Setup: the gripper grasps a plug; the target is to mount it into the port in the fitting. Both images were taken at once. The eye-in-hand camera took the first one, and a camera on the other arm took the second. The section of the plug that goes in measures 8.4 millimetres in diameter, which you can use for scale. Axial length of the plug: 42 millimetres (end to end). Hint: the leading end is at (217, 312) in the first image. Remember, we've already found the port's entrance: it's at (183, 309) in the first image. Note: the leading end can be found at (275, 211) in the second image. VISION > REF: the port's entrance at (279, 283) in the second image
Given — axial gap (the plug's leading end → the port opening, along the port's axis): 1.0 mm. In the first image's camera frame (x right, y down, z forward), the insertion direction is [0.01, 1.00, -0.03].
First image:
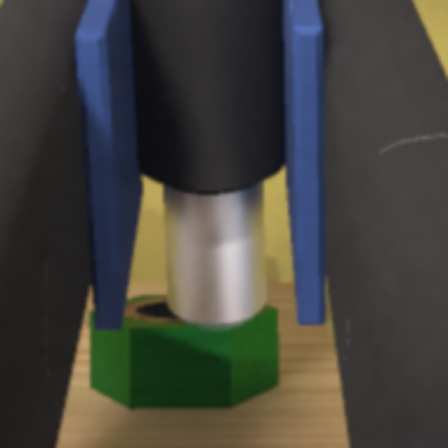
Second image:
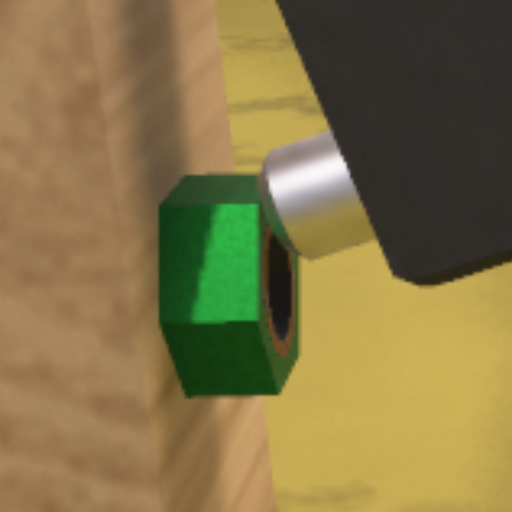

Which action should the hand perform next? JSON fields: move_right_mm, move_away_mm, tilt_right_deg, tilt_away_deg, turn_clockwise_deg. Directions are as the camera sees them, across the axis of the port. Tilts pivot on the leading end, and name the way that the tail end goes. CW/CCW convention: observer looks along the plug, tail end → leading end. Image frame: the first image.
{"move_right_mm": -3.0, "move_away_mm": 6.6, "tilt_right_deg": 1, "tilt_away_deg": 17, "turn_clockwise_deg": 0}
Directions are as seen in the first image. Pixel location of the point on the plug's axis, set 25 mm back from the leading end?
(207, 33)
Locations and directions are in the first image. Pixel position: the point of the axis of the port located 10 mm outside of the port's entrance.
(182, 198)
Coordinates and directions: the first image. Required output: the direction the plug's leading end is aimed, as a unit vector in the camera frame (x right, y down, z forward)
[0.03, 0.96, 0.27]
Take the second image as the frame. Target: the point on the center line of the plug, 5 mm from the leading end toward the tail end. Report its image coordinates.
(340, 189)
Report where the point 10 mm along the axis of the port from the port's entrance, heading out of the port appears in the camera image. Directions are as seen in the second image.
(412, 280)
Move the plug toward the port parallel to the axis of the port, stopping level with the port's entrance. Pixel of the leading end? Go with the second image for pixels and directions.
(261, 211)
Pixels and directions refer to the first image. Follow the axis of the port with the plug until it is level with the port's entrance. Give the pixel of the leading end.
(217, 324)
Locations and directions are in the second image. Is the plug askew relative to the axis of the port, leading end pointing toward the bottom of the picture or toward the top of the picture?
down
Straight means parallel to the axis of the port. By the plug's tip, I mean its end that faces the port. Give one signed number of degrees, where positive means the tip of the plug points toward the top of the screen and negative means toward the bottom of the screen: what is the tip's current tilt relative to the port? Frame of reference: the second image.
-16.8
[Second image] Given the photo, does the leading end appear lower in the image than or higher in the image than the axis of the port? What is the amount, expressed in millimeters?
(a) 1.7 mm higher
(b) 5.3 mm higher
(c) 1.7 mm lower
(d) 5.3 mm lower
b
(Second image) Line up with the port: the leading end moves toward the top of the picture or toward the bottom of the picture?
down
